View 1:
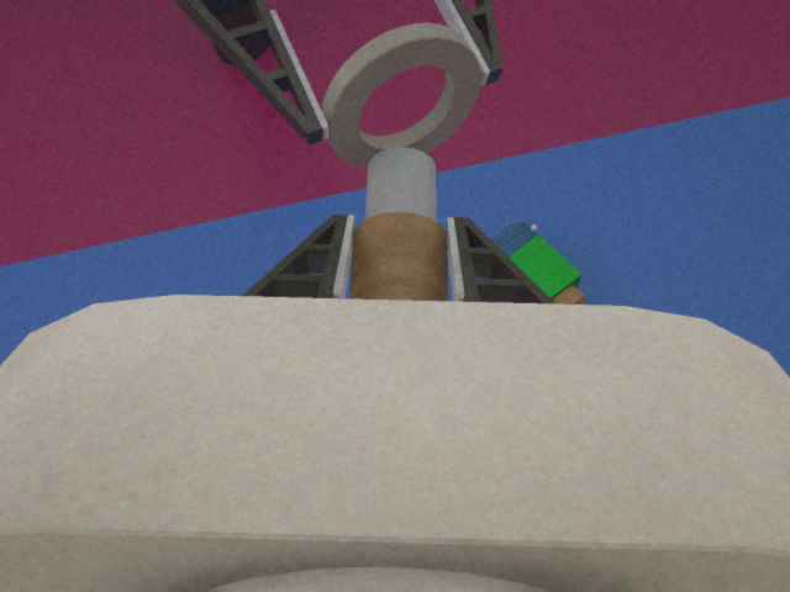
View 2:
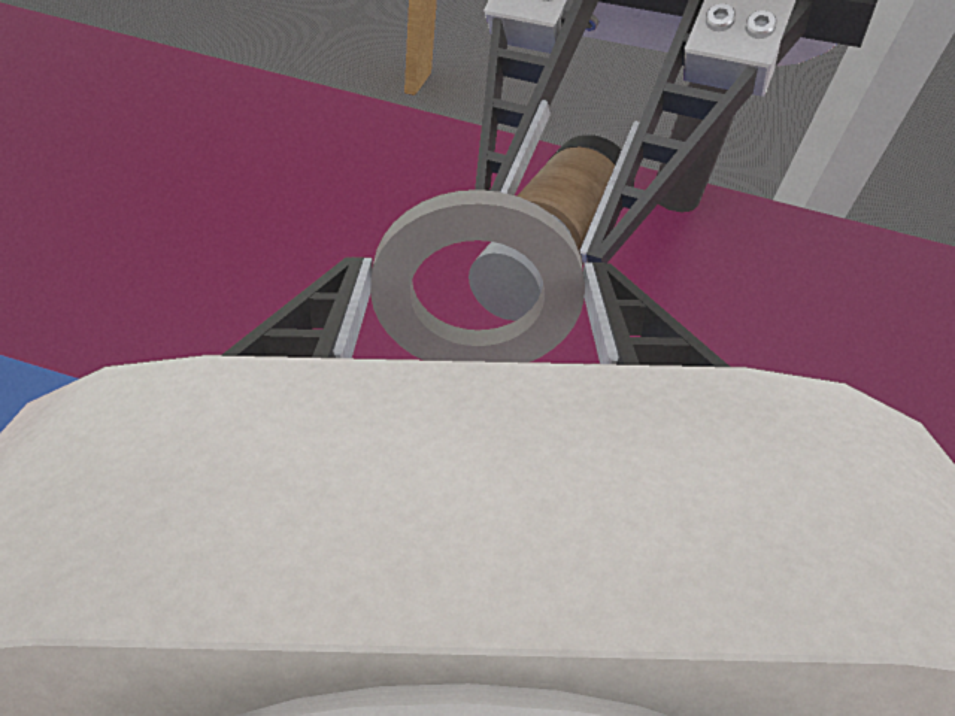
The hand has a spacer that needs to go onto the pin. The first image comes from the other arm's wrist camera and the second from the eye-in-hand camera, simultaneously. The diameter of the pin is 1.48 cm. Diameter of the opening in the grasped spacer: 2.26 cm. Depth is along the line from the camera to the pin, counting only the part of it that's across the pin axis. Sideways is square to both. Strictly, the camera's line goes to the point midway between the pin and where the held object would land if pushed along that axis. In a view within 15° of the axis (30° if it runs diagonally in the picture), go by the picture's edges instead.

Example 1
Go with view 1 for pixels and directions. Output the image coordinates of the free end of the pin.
(401, 169)
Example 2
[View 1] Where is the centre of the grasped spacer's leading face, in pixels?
(407, 110)
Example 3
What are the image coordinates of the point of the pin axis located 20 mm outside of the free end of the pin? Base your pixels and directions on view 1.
(403, 99)
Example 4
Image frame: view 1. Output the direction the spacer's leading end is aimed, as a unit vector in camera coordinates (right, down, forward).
[0.41, 0.81, -0.42]
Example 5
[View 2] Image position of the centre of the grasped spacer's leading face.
(477, 280)
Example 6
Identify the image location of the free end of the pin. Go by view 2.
(504, 287)
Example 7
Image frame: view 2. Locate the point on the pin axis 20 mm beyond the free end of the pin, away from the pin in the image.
(454, 350)
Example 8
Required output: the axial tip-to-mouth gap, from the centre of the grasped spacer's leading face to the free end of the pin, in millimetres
9.8 mm
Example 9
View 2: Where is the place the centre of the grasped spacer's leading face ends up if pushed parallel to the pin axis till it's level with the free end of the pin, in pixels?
(501, 252)
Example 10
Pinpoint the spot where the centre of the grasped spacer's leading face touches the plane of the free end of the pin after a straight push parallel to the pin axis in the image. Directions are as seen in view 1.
(406, 146)
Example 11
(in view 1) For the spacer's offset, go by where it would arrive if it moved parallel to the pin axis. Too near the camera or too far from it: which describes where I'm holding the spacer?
Too near the camera.
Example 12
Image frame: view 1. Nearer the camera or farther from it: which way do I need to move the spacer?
Farther from it.
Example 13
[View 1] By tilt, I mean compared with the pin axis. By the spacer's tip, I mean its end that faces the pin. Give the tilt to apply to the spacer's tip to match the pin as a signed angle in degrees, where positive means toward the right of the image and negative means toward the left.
-26°
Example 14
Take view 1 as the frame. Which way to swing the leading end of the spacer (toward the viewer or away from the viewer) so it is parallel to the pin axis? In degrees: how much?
away, 1 degree
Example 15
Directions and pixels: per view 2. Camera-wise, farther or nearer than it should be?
Nearer
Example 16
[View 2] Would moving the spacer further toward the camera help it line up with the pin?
No
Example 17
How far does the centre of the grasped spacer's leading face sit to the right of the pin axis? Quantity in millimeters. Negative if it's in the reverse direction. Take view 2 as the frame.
-4.4
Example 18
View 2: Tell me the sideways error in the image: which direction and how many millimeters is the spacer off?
Left, 4.4 mm
